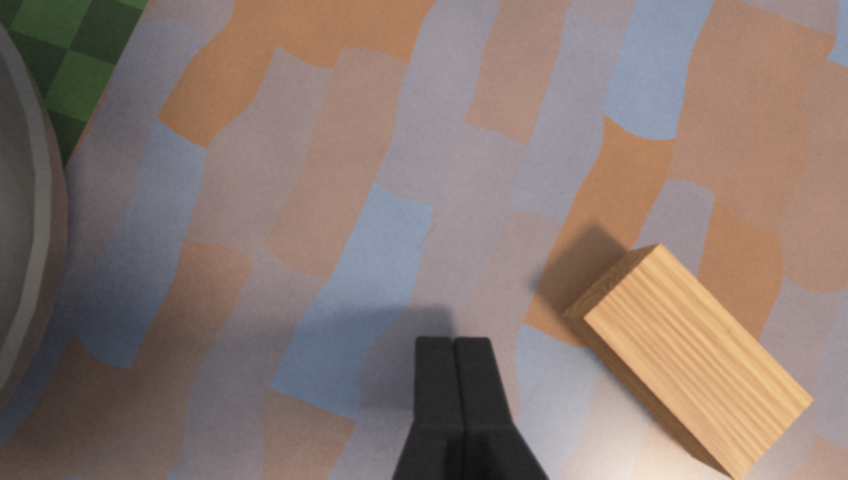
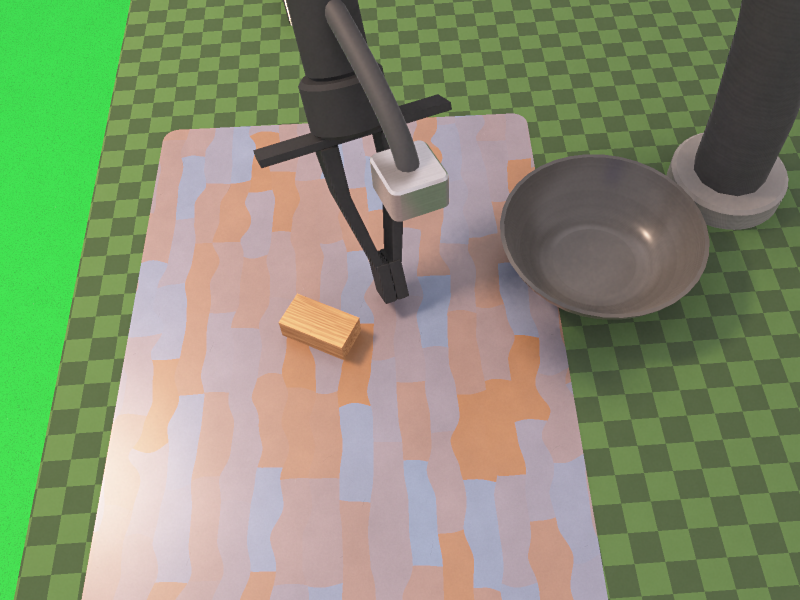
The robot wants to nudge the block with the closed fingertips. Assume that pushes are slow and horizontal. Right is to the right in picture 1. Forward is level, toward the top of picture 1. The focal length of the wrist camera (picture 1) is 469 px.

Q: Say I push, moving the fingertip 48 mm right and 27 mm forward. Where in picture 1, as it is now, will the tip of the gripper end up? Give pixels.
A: (631, 273)

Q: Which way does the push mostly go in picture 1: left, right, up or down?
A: right

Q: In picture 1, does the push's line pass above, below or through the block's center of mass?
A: Above it

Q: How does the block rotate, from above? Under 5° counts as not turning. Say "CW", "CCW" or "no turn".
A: CW

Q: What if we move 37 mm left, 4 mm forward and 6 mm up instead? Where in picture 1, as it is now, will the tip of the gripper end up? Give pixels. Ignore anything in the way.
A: (300, 367)

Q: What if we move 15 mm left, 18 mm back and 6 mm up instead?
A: (391, 461)

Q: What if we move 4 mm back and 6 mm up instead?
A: (453, 398)

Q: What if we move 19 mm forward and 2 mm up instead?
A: (451, 303)

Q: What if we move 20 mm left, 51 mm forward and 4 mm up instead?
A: (375, 179)
